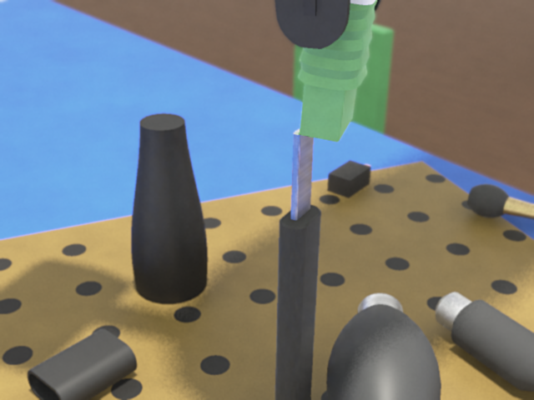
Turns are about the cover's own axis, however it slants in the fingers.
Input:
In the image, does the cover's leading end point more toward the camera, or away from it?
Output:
Away
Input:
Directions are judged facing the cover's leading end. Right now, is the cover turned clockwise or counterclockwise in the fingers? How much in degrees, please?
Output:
6° clockwise
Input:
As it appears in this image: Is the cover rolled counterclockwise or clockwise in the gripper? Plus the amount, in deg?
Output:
6° counterclockwise
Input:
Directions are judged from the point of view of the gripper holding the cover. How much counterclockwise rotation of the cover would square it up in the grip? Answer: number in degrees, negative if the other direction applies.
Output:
-6
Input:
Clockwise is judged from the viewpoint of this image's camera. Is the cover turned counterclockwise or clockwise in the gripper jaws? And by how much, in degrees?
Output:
6° counterclockwise
